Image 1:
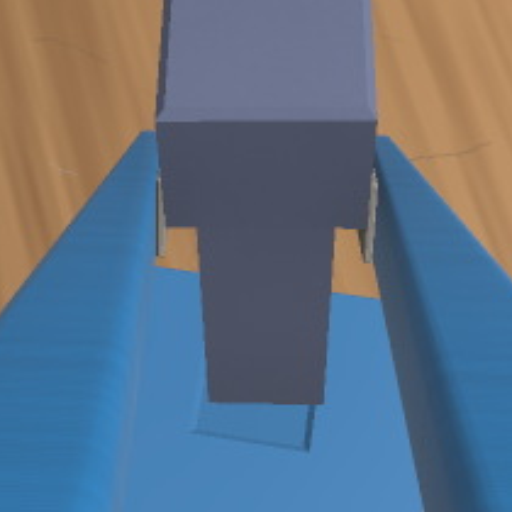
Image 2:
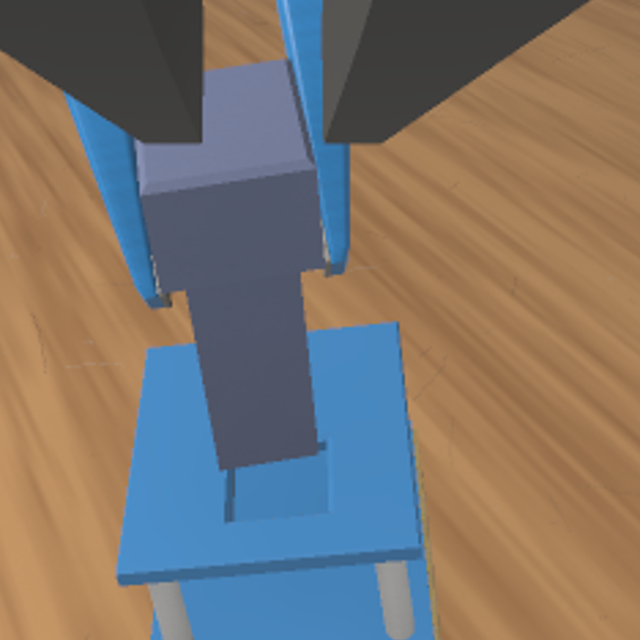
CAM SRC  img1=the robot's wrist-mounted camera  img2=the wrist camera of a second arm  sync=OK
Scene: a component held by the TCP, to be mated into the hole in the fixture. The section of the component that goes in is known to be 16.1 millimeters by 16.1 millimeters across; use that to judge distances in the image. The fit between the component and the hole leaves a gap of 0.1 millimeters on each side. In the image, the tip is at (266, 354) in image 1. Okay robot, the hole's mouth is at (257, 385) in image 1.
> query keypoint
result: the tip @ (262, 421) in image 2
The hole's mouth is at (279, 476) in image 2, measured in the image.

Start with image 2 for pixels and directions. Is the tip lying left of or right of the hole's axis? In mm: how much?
0.8 mm left
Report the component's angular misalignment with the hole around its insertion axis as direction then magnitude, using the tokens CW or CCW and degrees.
CCW 7
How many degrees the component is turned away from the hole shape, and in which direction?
7° counterclockwise
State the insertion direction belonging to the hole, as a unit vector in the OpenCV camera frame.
[0.15, 0.85, 0.51]
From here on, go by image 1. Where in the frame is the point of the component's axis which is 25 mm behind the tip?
(266, 255)
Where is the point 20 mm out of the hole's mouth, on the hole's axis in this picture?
(262, 338)
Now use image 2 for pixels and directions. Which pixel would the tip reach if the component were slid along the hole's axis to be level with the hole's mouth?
(274, 478)
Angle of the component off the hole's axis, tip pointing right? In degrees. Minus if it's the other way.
-2
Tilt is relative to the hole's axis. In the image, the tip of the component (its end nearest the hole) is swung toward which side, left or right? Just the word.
left
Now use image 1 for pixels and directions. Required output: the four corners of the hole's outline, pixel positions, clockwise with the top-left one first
(212, 328), (317, 344), (303, 445), (196, 427)
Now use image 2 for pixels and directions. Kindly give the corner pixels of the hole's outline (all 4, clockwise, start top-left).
(233, 446), (326, 437), (328, 508), (229, 518)
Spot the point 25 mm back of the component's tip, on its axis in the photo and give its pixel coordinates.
(248, 321)
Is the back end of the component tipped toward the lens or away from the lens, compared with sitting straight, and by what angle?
Toward the lens, 11°
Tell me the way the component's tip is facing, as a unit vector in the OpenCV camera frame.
[0.09, 0.75, 0.66]
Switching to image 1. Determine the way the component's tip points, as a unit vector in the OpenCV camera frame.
[0.10, 0.59, 0.80]
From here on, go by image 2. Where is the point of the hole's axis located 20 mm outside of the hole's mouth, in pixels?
(261, 387)
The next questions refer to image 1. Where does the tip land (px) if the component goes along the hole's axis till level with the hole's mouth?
(262, 384)
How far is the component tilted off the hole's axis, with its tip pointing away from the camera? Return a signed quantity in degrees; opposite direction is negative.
-10
